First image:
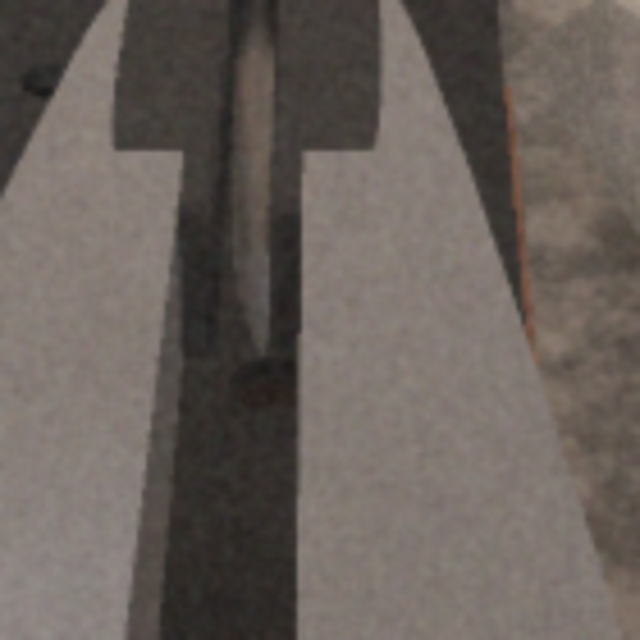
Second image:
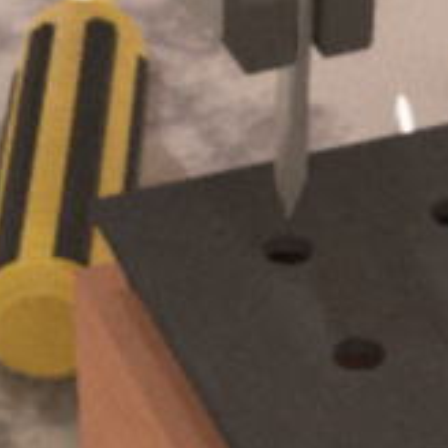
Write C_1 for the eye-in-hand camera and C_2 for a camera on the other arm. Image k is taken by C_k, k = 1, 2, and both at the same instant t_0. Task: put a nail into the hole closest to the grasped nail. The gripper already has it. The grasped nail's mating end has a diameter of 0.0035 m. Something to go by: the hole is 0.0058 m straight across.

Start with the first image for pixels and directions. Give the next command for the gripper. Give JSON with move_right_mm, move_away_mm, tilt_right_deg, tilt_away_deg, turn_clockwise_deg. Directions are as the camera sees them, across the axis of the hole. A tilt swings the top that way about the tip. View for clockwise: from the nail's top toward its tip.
{"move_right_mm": 0.7, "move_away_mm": 1.3, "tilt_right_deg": 0, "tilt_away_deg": -2, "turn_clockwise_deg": 0}
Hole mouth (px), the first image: [272, 383]
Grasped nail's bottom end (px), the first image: [261, 351]
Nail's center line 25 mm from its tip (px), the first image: [258, 10]
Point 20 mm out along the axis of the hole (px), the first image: [270, 125]
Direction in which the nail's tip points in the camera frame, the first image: [0.00, 0.94, 0.35]
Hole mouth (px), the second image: [287, 249]
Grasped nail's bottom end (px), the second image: [288, 215]
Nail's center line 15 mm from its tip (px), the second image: [293, 100]
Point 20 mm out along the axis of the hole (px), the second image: [290, 93]
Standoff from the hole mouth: 3.5 mm
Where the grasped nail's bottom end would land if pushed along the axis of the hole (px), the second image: [288, 242]
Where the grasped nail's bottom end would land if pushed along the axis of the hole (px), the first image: [262, 395]

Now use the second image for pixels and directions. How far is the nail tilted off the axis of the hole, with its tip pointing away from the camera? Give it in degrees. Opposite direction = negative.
2
